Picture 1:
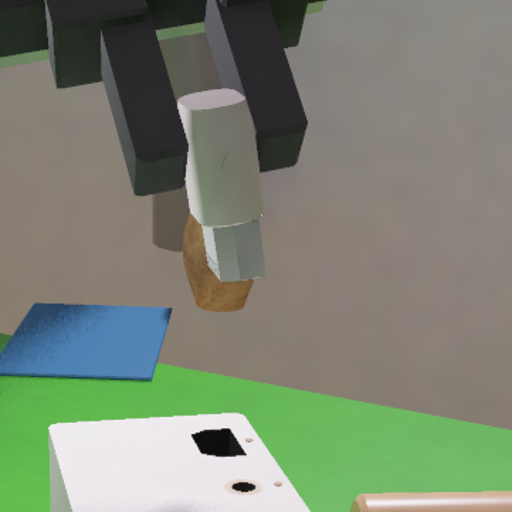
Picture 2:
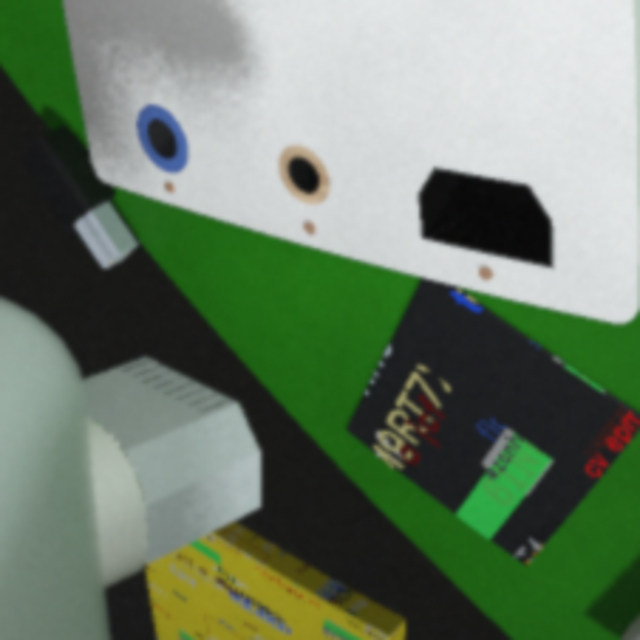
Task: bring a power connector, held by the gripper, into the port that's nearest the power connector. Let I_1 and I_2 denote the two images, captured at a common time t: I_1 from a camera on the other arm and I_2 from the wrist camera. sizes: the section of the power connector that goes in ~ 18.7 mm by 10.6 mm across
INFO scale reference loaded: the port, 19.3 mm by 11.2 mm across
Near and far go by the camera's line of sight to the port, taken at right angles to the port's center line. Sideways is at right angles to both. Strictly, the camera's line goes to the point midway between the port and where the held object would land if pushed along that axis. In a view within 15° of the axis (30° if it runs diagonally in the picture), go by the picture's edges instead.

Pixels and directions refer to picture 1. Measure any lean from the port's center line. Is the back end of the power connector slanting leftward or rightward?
It slants leftward.
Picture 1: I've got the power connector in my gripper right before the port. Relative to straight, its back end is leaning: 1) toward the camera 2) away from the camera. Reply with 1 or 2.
1
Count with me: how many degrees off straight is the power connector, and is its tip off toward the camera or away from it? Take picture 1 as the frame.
6 degrees, away from the camera.
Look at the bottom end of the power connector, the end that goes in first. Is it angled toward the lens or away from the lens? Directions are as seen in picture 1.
away
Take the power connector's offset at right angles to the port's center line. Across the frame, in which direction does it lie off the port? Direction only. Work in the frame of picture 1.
right
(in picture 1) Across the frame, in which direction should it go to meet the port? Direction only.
left
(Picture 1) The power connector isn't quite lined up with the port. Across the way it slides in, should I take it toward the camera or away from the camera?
away
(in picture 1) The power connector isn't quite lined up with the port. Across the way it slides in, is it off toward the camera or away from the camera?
toward
